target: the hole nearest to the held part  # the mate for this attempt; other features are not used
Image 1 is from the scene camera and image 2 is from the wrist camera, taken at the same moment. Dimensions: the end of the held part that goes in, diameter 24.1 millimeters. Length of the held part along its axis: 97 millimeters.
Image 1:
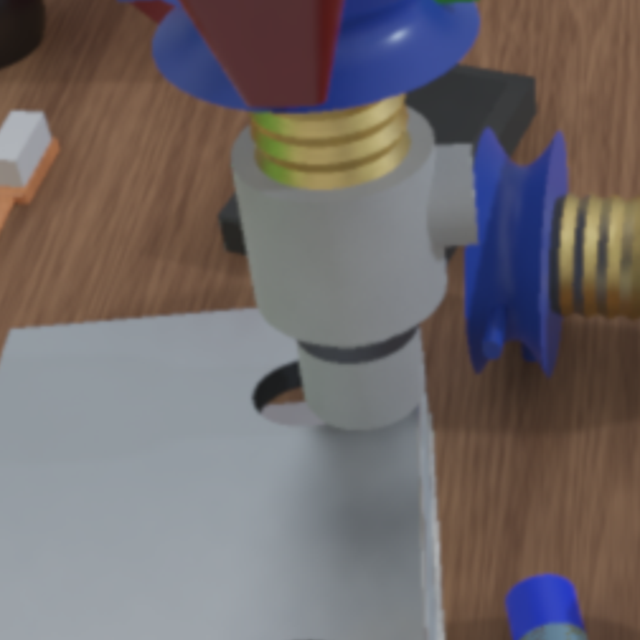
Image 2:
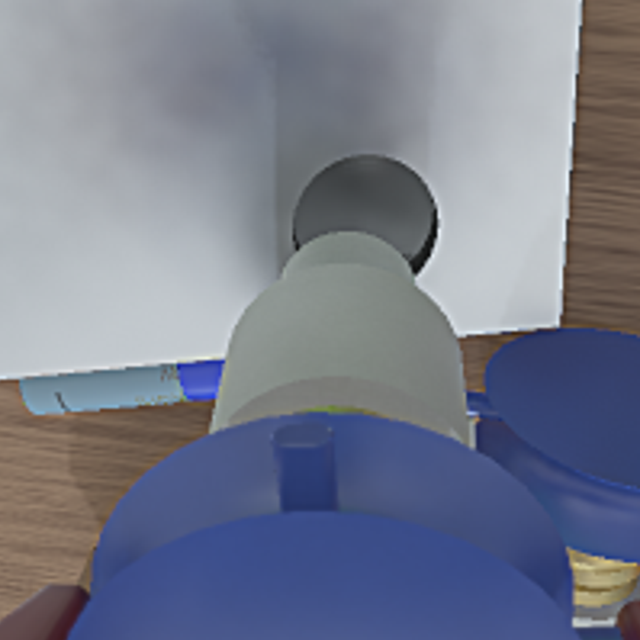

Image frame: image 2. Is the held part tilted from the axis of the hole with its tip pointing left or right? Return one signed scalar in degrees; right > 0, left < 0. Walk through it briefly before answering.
Tip at (347, 296)
50 mm back along its center line: (339, 463)
If it were straight, that would be at (368, 458)
The difference has a component of 29.5 px left
At about 7.29 px/mm, that's 29.5 / 7.29 = 4.0 mm
Its back end leans asin(4.0 / 50) = 5° that way, so its tip points right
Answer: 5

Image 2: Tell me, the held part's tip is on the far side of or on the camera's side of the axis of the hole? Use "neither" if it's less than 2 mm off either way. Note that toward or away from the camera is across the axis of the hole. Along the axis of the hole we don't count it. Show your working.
Image 2: tip at (347, 296), hole at (365, 229)
Image 1: tip at (365, 392), hole at (312, 390)
Let g be the gap along the axis, d the offset away from image 2's camera, and s the offset to the right in image 2
s ≈ -4.6 mm
In image 2 it looks 10.1 mm out along the axis: 0.38 g + 0.92 d + 0.03 s = 10.1
In image 1 it looks -2.0 mm out along the axis: 0.82 g - 0.03 d + 0.57 s = -2.0
Solving: g = 1.1 mm, d = 10.7 mm
Answer: far side

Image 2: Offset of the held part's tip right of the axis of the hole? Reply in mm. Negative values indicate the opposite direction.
-4.6

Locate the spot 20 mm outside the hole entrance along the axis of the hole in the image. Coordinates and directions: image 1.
(298, 308)

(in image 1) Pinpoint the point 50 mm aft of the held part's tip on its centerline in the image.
(337, 183)

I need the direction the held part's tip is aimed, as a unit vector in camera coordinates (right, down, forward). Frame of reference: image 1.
[0.04, 0.77, 0.64]

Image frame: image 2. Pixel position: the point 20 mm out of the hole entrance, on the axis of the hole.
(374, 281)

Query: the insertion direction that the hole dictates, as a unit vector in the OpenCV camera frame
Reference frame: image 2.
[-0.04, -0.66, 0.75]

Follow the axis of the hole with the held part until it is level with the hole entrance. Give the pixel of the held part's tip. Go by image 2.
(347, 294)

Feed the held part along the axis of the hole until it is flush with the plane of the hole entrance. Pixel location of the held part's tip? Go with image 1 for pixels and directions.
(366, 396)
